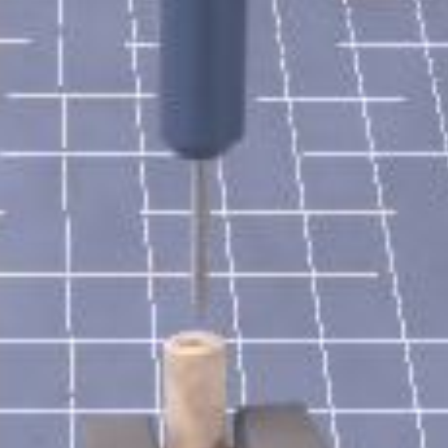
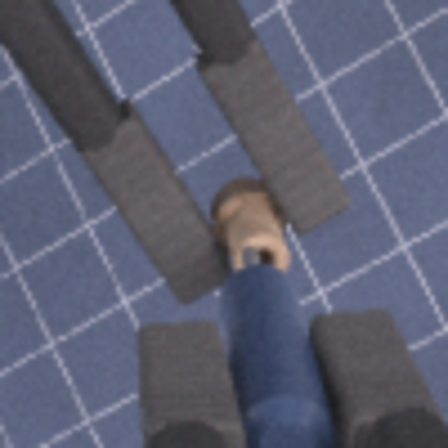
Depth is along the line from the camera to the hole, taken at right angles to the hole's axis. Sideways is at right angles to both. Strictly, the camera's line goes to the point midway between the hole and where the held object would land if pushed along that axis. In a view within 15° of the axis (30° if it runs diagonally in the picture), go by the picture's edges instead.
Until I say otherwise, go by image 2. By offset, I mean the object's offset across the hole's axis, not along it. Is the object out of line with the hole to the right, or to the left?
left

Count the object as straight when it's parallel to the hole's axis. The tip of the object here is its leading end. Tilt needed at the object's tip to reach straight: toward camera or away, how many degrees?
Toward, 2°

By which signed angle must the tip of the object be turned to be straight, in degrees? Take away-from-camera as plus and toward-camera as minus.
-2°

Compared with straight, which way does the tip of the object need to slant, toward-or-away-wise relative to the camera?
Toward the camera

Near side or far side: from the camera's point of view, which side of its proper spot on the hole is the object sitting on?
Near side

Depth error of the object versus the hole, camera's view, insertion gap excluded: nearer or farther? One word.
nearer

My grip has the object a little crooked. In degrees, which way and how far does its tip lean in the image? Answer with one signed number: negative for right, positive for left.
-2°
